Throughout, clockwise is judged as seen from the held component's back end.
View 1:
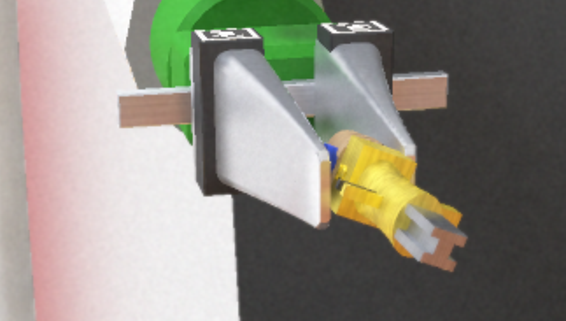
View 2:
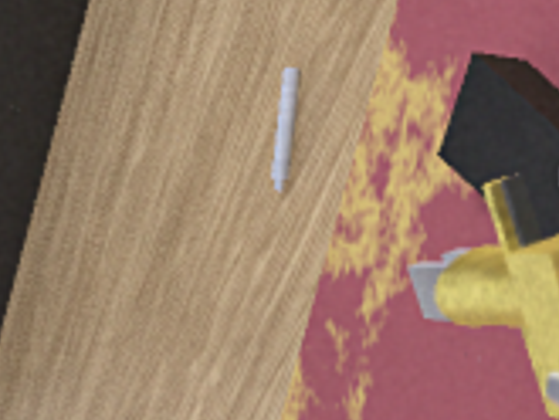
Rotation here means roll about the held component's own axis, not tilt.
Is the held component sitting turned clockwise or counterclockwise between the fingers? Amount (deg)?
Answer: 22 degrees counterclockwise
